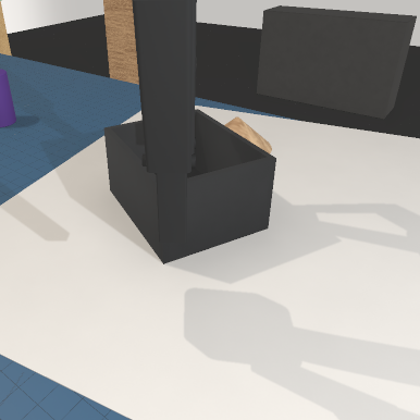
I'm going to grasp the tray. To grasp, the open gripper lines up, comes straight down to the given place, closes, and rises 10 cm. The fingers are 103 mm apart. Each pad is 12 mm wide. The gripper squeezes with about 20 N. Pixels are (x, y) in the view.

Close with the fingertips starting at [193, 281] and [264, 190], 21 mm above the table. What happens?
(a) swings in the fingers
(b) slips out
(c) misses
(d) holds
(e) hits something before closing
b
